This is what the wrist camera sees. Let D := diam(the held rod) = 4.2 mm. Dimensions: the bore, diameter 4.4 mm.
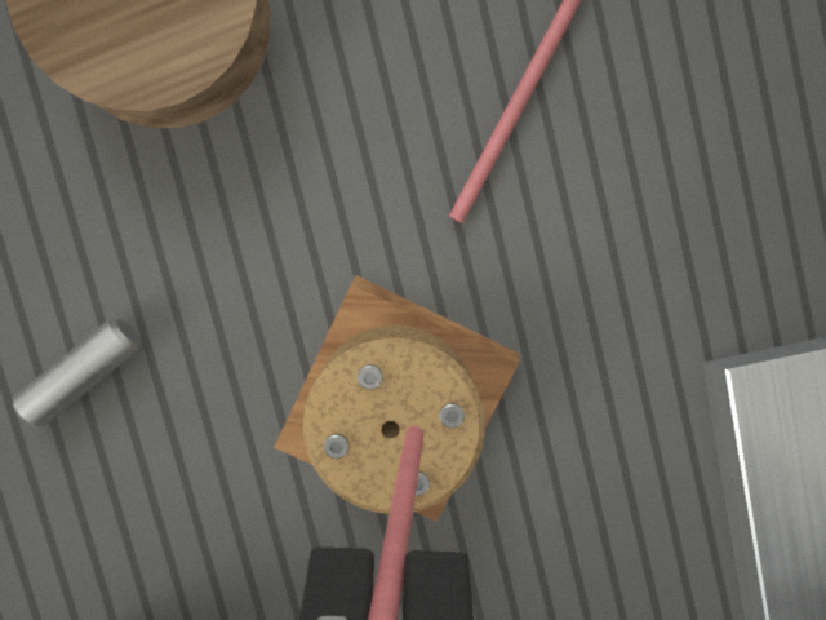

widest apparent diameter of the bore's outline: 18 px
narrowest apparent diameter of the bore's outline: 18 px
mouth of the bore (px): (390, 430)
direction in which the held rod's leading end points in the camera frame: [0.09, -0.31, 0.95]
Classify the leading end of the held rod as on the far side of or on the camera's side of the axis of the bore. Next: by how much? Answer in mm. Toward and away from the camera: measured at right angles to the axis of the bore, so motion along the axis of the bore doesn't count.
camera's side, 2.6 mm
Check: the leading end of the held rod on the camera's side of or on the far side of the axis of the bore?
camera's side
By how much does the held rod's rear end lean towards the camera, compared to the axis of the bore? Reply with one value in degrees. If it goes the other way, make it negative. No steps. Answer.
-10
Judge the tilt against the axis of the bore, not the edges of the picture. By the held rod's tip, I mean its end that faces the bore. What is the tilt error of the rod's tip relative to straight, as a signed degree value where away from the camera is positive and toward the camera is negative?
-10°
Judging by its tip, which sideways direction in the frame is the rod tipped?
Right
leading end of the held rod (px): (414, 433)
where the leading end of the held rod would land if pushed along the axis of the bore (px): (414, 419)
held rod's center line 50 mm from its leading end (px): (388, 588)
